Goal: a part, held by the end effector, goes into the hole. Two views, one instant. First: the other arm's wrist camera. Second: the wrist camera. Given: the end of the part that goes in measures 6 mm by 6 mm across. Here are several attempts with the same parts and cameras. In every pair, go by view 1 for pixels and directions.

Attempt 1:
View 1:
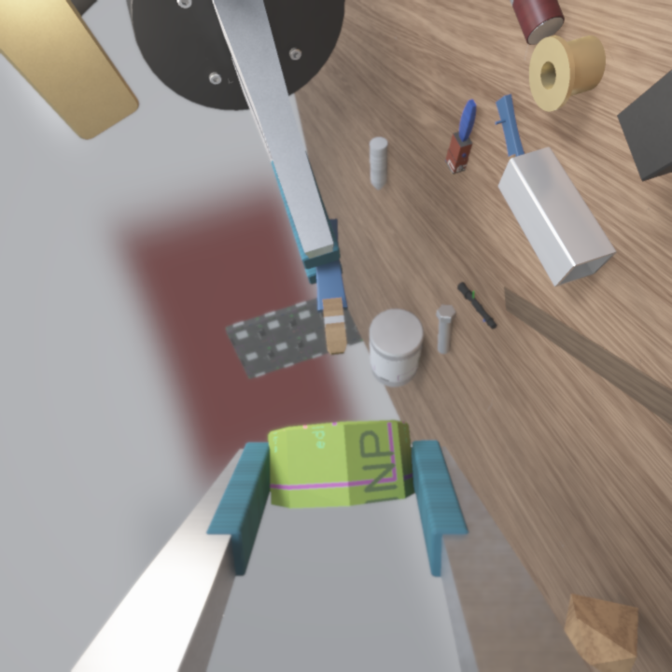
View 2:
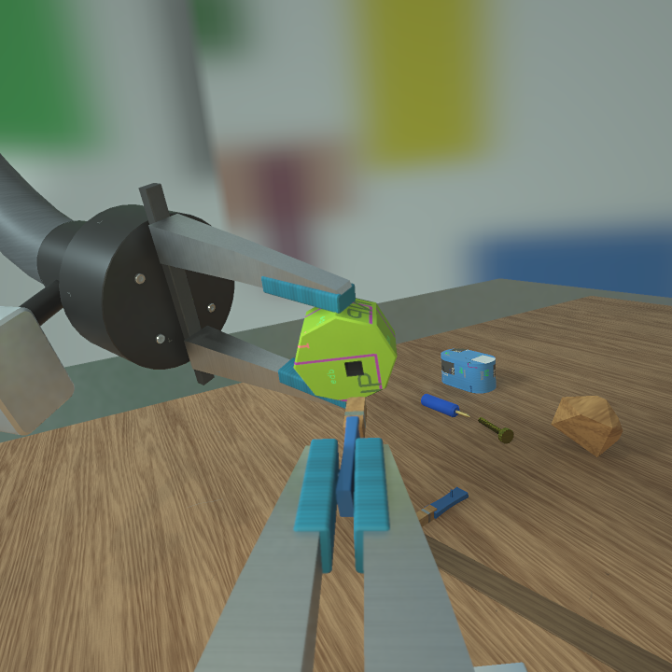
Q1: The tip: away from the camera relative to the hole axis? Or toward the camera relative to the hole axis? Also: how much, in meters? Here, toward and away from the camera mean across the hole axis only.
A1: away, 0.0020 m
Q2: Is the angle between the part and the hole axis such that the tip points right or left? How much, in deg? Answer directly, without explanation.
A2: right, 2°
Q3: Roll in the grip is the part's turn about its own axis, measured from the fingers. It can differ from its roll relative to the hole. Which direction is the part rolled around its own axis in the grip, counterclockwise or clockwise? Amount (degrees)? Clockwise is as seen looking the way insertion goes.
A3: counterclockwise, 5°
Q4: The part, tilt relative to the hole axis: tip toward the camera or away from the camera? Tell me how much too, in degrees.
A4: away, 3°
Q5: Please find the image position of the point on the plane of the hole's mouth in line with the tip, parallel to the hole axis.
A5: [343, 427]

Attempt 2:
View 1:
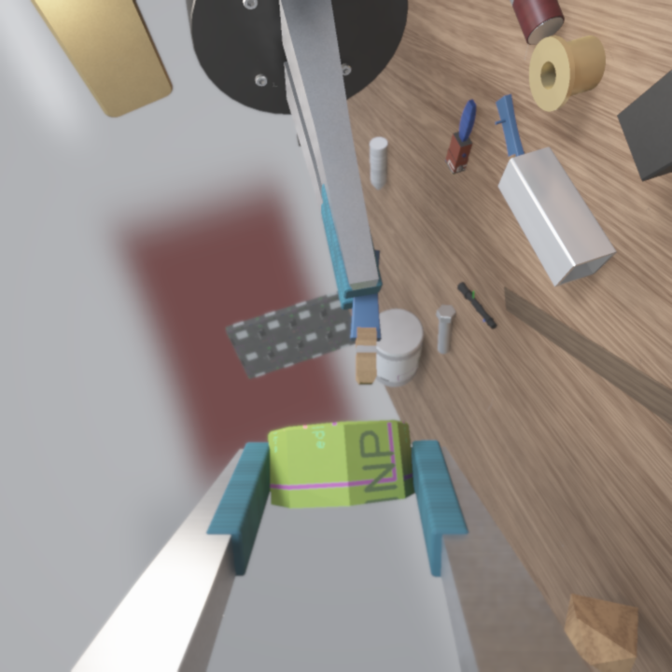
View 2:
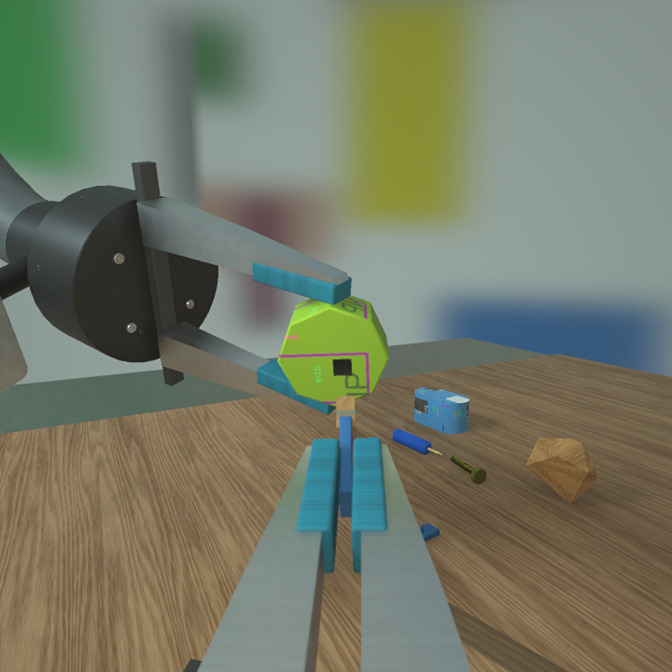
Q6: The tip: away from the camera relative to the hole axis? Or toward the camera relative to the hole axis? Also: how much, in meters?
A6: away, 0.0019 m
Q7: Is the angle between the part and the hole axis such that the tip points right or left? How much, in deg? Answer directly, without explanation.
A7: left, 5°
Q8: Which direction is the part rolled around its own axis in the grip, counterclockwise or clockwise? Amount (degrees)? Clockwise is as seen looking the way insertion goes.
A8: 0°
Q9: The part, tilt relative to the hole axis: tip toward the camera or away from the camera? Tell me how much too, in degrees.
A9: toward, 2°
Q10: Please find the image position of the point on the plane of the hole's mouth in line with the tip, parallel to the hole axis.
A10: [369, 425]

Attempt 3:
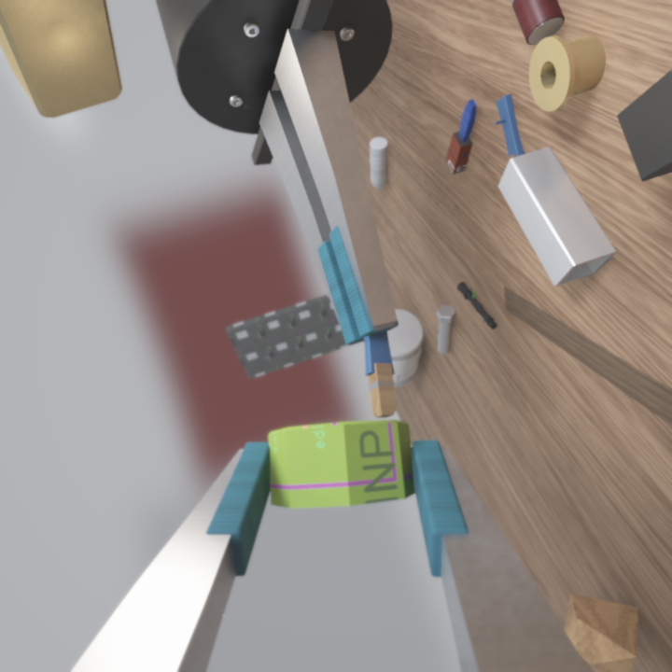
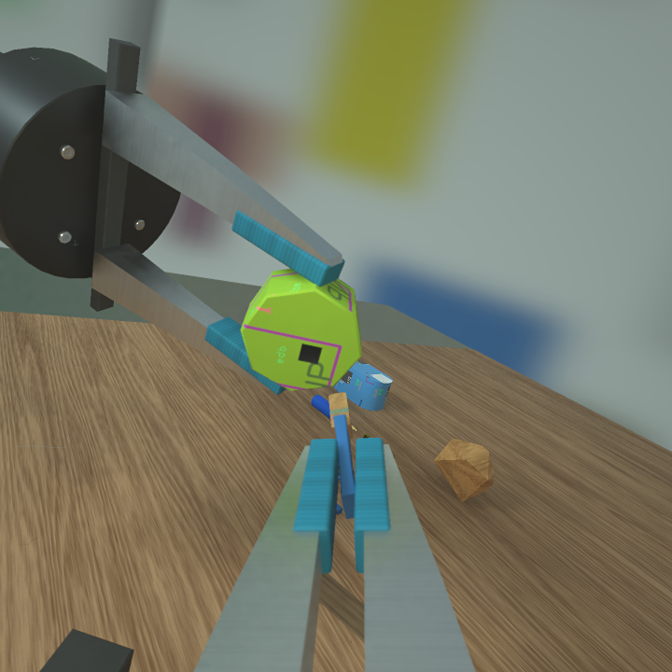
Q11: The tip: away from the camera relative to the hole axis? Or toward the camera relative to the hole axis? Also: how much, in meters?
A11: away, 0.0142 m
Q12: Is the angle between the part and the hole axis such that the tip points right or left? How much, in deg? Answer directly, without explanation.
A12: 0°
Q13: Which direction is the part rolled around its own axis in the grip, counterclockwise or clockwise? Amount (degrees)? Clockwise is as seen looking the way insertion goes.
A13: counterclockwise, 6°
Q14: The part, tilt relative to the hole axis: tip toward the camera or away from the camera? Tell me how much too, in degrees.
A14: toward, 4°
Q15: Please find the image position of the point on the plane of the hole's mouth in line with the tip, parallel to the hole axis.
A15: [385, 426]

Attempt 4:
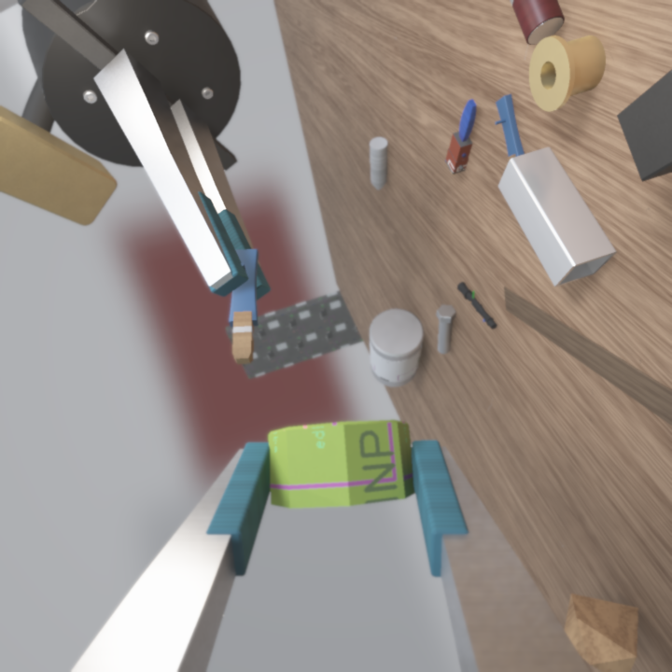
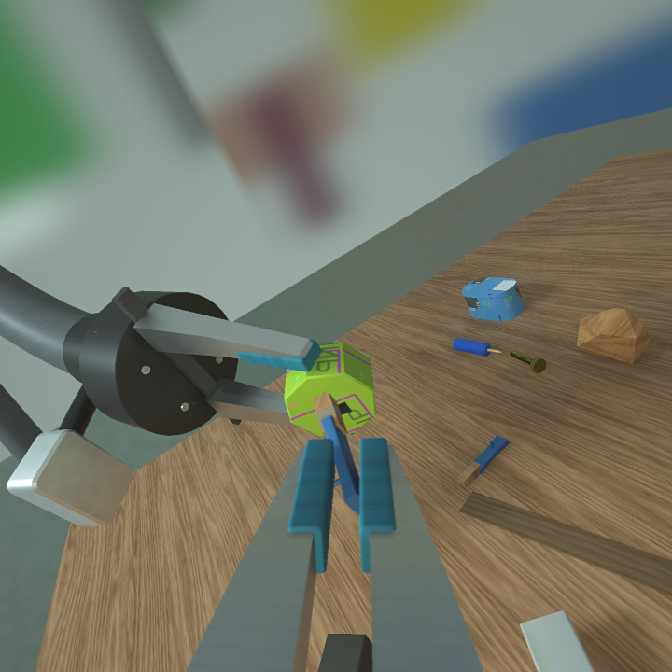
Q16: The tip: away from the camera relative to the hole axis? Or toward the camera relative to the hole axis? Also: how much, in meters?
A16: away, 0.0110 m
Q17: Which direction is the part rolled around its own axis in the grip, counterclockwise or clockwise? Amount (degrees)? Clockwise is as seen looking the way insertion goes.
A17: counterclockwise, 26°
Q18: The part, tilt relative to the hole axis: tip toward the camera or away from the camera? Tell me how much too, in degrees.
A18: toward, 14°
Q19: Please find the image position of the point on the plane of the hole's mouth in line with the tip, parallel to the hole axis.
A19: [244, 436]

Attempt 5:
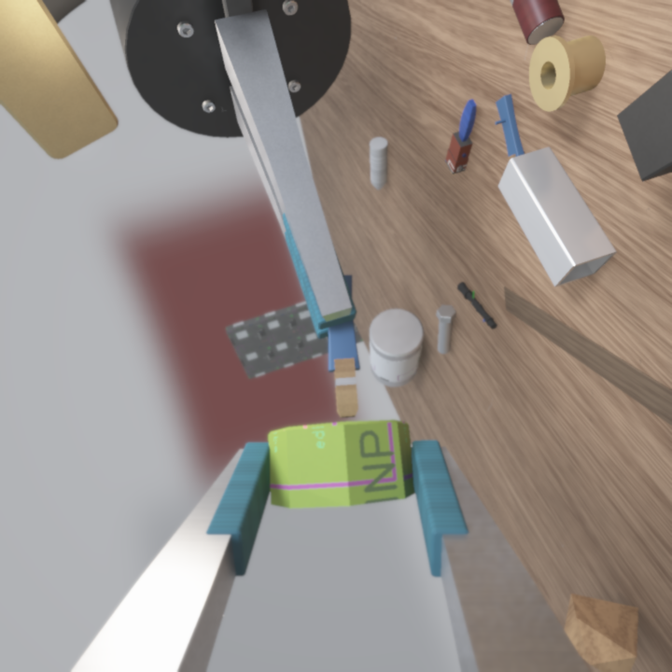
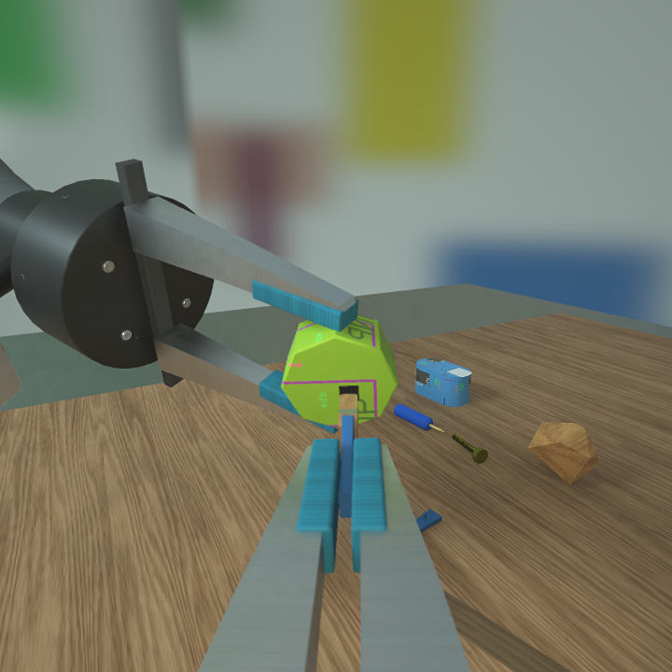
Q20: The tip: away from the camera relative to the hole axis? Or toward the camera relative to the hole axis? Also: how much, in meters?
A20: 0.0000 m
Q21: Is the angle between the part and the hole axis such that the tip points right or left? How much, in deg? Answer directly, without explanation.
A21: 0°
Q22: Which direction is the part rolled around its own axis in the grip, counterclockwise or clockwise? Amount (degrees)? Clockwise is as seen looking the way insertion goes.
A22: 0°
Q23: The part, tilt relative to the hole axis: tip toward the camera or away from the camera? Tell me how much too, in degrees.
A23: 0°
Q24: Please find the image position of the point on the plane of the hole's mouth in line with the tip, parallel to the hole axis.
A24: [348, 426]
